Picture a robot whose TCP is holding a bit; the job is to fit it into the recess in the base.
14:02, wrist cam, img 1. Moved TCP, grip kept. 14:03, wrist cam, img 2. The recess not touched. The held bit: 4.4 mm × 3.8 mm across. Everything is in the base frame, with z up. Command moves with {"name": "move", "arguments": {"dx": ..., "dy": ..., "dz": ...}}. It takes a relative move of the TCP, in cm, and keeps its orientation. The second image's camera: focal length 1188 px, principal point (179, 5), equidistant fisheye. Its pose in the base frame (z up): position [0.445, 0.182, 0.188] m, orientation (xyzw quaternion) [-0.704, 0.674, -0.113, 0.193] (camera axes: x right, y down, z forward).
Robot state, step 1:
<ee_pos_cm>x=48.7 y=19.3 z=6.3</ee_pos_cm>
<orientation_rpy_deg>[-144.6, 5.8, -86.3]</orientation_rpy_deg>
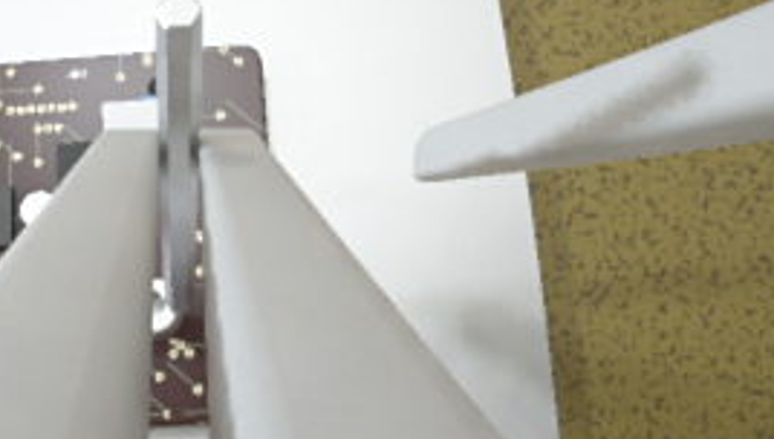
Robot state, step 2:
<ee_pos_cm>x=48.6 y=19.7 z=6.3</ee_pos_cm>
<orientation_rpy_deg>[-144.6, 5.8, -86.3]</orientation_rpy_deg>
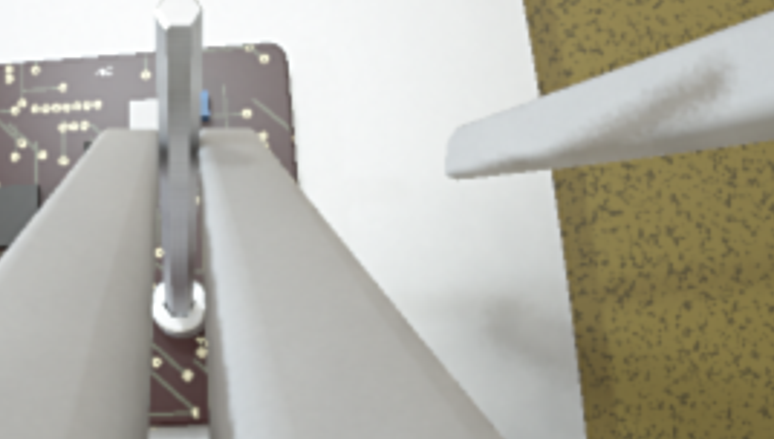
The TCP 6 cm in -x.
{"name": "move", "arguments": {"dx": -6.0, "dy": 0.0, "dz": 0.0}}
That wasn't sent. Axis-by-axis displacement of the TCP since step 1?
x=-0.1 y=0.4 z=0.0
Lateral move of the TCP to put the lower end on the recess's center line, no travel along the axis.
{"name": "move", "arguments": {"dx": 0.0, "dy": 0.0, "dz": 0.0}}
